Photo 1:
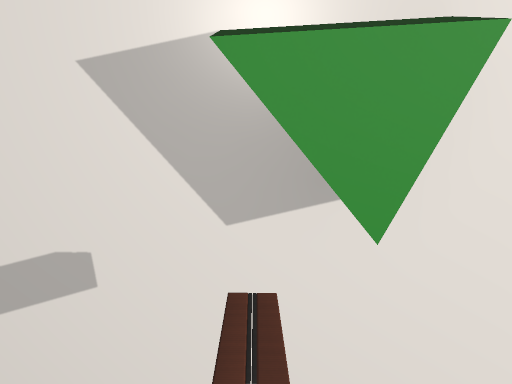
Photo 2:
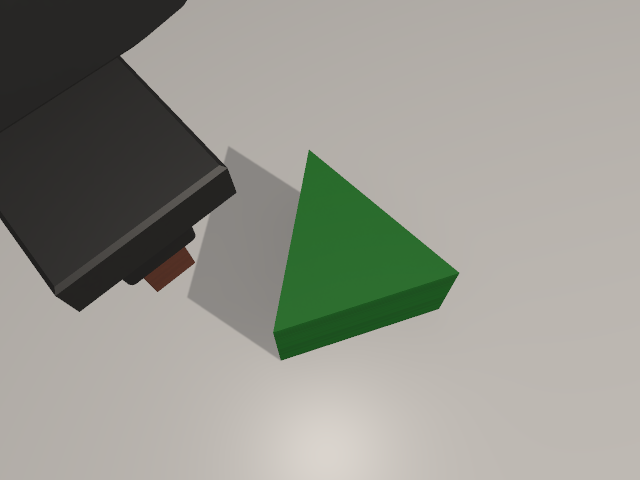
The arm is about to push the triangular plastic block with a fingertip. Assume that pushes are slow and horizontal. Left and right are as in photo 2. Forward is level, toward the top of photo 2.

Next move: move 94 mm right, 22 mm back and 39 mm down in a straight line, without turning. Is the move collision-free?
No
